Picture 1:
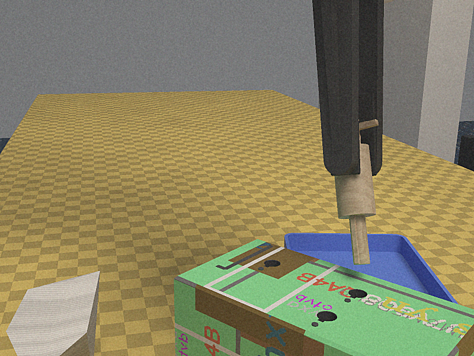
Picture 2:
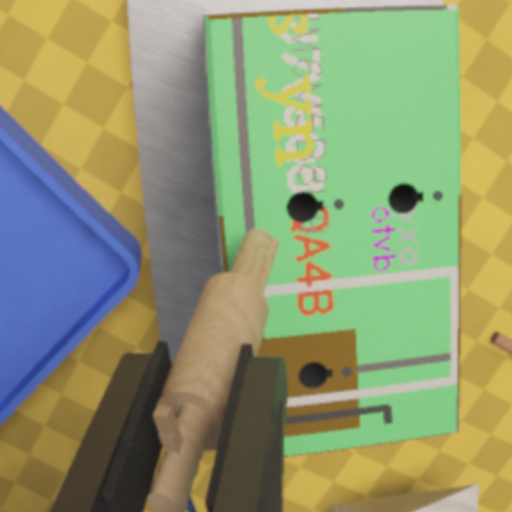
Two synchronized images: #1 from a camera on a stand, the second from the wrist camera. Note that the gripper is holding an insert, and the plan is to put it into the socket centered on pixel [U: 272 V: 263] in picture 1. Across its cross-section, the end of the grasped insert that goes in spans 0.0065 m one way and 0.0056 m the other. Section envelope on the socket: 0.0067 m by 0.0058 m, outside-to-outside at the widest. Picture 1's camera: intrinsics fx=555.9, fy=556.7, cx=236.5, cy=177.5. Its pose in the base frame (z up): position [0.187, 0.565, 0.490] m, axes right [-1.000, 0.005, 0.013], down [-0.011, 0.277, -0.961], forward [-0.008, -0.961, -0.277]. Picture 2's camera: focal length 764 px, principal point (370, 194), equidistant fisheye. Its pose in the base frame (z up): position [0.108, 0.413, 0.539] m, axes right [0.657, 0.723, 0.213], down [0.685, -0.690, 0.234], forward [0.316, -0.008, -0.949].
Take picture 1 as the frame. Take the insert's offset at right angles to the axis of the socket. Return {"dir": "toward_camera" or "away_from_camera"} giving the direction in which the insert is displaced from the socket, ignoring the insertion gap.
{"dir": "toward_camera"}
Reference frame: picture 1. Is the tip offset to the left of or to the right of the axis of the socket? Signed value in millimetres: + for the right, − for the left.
31.1
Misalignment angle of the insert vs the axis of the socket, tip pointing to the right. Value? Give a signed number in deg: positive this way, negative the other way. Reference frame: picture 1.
8
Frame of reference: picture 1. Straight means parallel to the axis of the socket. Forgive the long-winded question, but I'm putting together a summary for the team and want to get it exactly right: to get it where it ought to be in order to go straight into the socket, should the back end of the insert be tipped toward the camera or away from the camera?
Toward
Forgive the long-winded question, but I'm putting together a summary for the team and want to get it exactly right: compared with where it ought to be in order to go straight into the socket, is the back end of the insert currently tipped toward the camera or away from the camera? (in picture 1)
Away
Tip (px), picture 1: (361, 264)
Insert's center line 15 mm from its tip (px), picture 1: (357, 220)
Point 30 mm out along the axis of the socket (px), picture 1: (274, 184)
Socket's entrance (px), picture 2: (313, 375)
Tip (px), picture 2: (258, 240)
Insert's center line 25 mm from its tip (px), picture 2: (222, 342)
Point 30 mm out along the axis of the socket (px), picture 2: (340, 456)
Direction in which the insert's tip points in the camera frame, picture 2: [0.12, -0.58, 0.81]
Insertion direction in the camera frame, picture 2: [-0.21, -0.23, 0.95]
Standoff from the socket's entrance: 6.1 mm
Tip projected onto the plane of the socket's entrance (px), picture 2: (256, 230)
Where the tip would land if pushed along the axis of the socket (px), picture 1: (360, 280)
